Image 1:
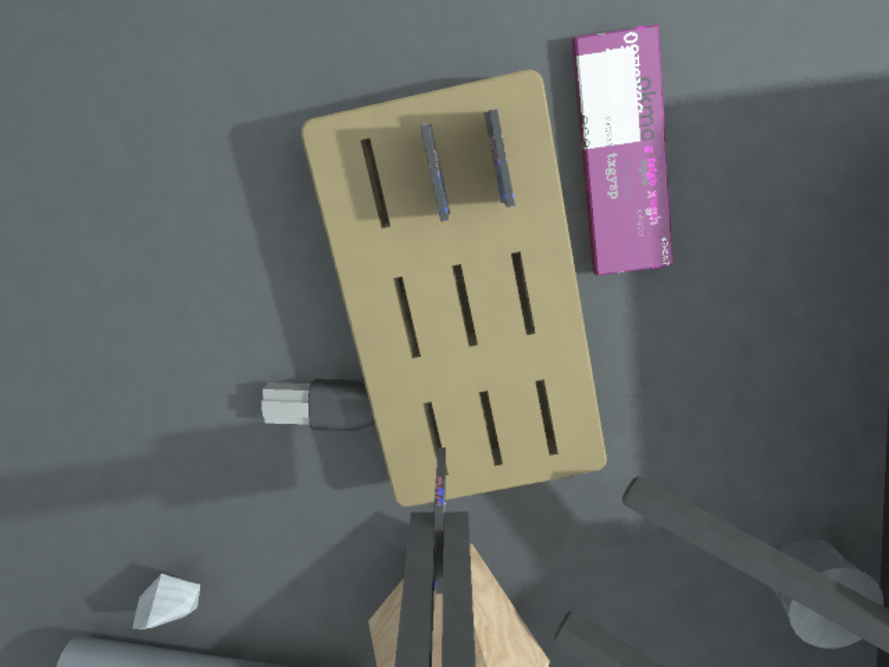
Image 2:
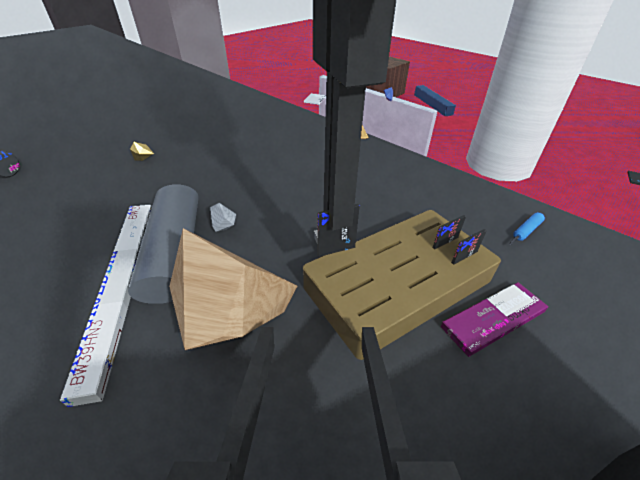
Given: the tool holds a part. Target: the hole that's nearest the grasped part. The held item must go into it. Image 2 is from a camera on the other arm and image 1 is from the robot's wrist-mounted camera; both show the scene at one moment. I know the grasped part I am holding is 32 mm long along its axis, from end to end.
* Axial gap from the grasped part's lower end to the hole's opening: 20.0 mm
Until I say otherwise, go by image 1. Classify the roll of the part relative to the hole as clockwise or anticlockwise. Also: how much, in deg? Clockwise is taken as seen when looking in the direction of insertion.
Clockwise, 12°
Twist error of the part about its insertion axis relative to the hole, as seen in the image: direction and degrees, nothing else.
clockwise 12°
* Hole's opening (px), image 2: [341, 269]
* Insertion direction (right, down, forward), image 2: [-0.01, 0.74, 0.67]
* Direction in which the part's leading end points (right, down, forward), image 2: [-0.01, 0.75, 0.67]
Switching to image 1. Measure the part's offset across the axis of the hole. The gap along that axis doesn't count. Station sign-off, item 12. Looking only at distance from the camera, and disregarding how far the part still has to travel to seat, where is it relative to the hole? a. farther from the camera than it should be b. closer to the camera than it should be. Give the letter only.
a
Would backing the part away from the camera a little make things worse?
Yes
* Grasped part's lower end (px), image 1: [442, 486]
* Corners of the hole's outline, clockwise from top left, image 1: [422, 403], [431, 401], [448, 474], [439, 476]
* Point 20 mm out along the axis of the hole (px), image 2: [343, 247]
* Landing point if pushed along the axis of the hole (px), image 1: [443, 455]
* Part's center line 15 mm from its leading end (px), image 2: [337, 232]
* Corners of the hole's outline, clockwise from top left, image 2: [324, 275], [355, 260], [357, 263], [326, 278]
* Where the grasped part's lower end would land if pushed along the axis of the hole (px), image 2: [335, 273]
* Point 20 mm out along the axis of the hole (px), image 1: [434, 469]
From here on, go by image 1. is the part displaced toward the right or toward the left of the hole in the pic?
toward the right
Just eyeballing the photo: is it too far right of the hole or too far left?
It's too far right.
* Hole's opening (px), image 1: [435, 439]
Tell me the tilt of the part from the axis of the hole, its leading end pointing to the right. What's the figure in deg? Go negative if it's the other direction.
1
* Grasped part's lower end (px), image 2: [336, 251]
